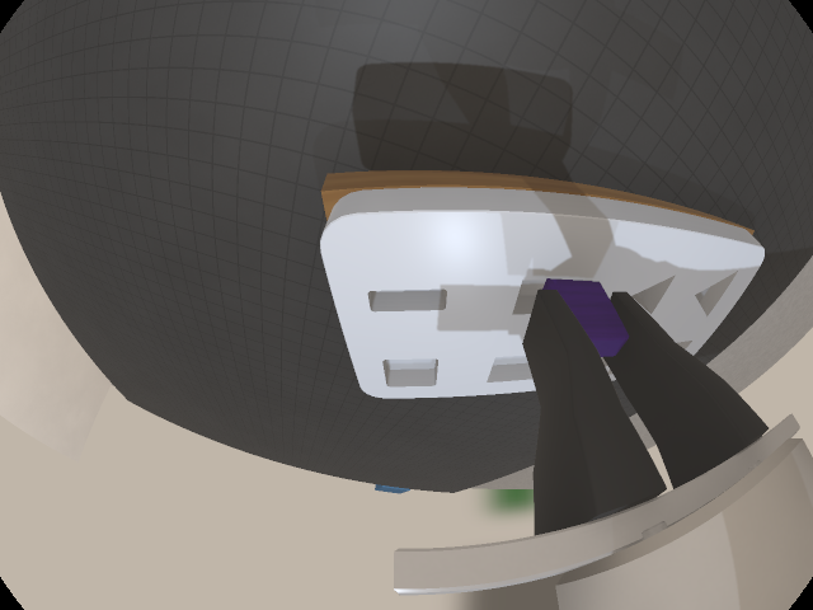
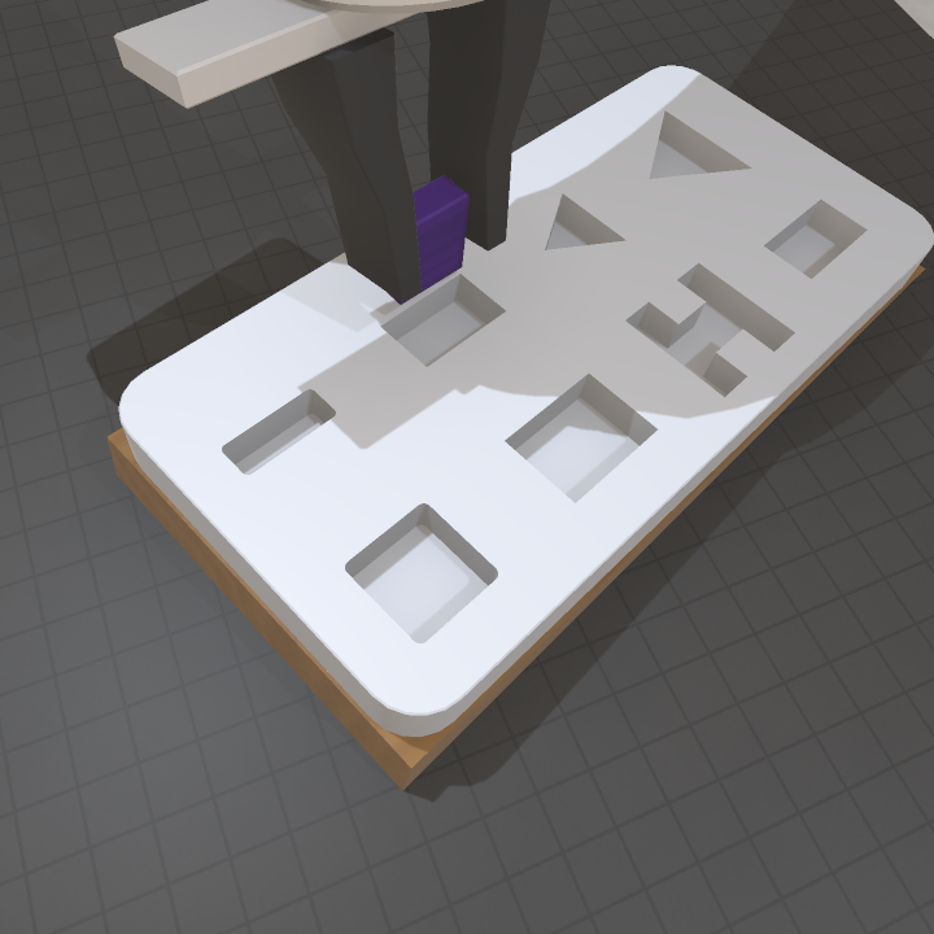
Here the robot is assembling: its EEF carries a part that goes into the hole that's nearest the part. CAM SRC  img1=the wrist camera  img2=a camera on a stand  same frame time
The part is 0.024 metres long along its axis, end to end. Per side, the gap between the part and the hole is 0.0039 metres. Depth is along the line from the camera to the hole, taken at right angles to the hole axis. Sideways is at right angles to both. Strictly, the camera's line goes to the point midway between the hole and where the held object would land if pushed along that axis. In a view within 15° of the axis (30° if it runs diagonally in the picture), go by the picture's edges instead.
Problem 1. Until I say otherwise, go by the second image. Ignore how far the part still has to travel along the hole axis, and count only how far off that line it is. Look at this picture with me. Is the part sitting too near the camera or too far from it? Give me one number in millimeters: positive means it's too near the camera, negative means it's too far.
-7 mm

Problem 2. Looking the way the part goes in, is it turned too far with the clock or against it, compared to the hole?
With it

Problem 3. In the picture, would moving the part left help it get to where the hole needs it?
No

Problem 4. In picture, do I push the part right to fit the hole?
Yes
